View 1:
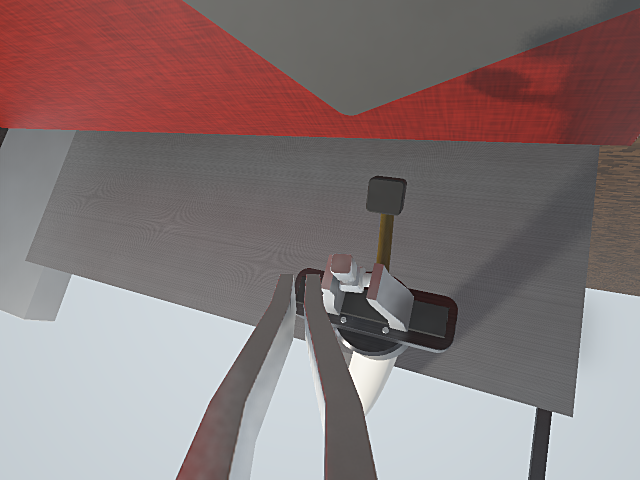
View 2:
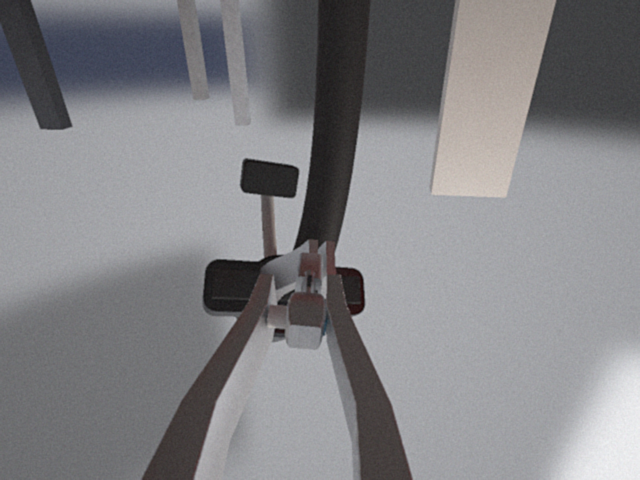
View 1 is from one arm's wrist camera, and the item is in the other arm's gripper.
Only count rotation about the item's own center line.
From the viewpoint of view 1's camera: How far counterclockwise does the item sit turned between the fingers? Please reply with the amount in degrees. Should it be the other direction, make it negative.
7
